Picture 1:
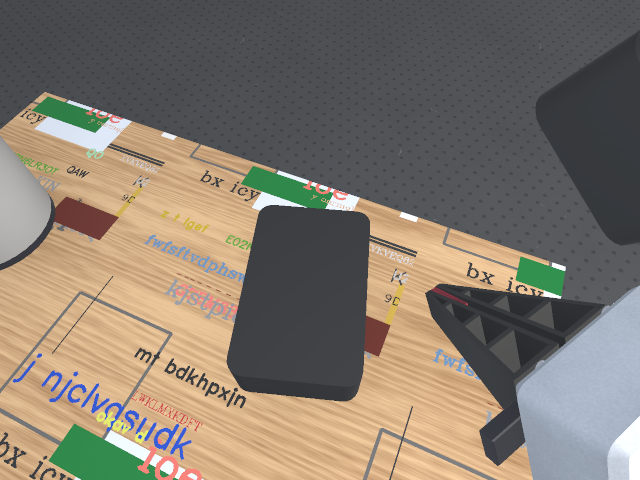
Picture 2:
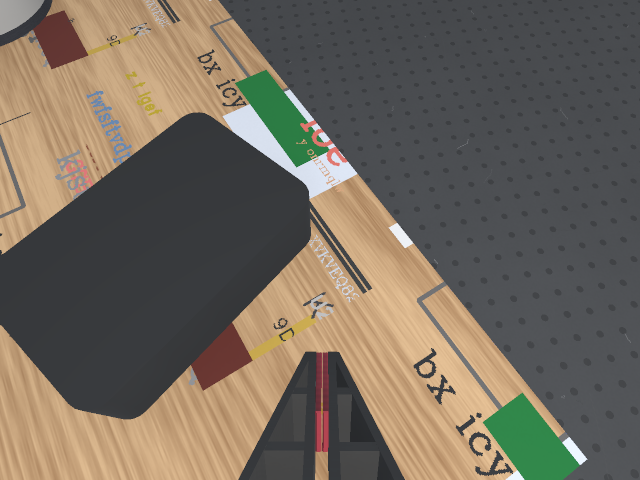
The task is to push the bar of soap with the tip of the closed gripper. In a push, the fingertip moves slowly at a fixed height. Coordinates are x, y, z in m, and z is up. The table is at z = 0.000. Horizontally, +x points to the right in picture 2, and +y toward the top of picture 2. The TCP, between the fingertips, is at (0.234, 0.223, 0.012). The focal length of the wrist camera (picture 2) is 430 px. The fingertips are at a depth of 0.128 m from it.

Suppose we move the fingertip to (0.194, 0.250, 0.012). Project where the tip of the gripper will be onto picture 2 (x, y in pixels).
(201, 286)

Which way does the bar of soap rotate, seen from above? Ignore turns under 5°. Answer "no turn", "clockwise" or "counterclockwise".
no turn
